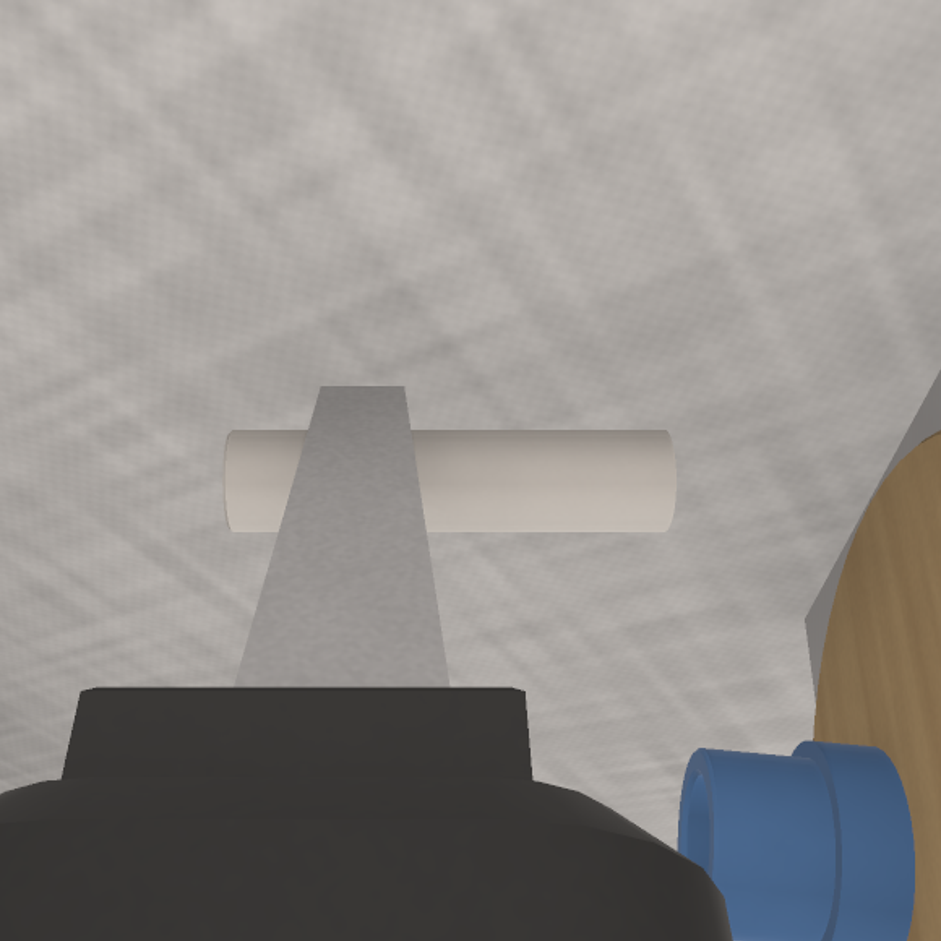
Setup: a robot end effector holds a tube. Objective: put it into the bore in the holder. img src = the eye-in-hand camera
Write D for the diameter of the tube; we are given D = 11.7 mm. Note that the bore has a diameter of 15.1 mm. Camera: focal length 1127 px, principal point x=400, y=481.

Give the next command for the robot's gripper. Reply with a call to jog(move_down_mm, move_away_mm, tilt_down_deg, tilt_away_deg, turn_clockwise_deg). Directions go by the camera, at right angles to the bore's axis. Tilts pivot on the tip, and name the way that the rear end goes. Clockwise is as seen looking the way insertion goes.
jog(40.8, 9.7, -5, 3, 0)
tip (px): x=663, y=480
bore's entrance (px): x=694, y=840
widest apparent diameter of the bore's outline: 134 px
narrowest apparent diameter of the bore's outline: 27 px
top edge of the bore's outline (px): x=697, y=774
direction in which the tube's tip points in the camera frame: [1.00, 0.00, 0.00]
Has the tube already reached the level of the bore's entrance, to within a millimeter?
no
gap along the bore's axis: 7.5 mm
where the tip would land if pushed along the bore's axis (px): x=730, y=485
